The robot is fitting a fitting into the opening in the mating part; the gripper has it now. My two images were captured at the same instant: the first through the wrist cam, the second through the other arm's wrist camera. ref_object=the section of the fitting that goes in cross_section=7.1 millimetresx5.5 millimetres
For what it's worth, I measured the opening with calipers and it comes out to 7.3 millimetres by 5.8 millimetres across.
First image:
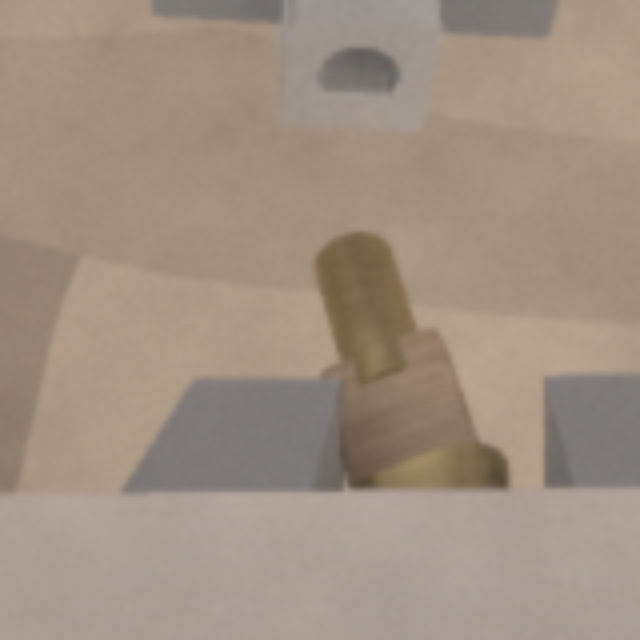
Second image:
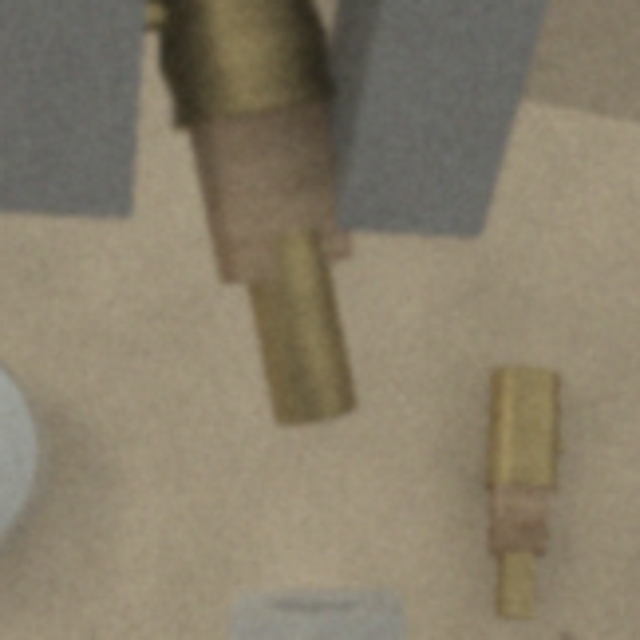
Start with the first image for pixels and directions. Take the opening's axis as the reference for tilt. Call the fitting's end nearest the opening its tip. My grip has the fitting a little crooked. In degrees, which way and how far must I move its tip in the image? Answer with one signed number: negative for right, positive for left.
-11°
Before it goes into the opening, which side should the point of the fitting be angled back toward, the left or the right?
It should be angled back toward the right.
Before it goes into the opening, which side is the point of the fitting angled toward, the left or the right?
It's angled toward the left.
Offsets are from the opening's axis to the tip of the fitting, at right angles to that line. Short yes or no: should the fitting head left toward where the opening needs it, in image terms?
No
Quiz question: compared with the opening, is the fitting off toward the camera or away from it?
Away from it
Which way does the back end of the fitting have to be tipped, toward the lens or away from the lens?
Away from the lens
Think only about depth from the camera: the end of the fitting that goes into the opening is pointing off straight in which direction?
Away from the camera
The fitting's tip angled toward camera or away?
away
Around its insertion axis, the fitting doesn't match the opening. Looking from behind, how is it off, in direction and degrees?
Counter-clockwise by 24°
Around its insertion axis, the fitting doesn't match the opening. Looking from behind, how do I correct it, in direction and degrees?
Clockwise by 24°
